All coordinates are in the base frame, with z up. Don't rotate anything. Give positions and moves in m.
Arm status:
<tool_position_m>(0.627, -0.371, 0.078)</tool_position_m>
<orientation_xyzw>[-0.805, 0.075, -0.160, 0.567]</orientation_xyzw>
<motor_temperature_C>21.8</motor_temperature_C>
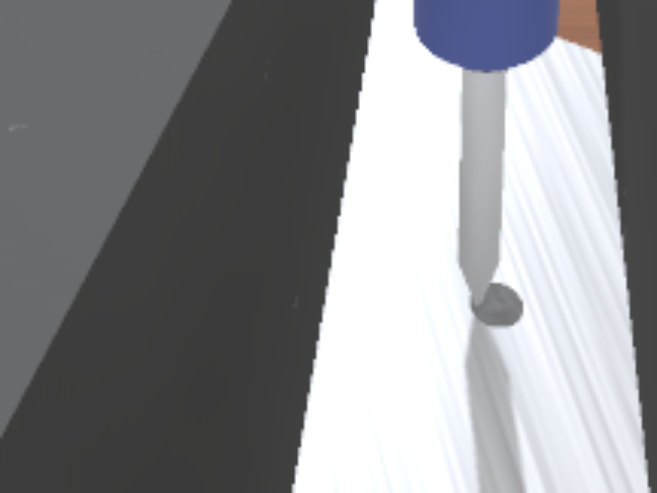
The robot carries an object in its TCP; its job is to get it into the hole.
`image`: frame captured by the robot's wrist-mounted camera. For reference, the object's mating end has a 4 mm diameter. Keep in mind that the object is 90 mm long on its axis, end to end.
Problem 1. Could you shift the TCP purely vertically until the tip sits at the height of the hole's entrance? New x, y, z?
(0.627, -0.371, 0.078)
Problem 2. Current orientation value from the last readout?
[-0.805, 0.075, -0.160, 0.567]
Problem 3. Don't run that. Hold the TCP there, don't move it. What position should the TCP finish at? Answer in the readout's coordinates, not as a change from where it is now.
(0.627, -0.371, 0.078)
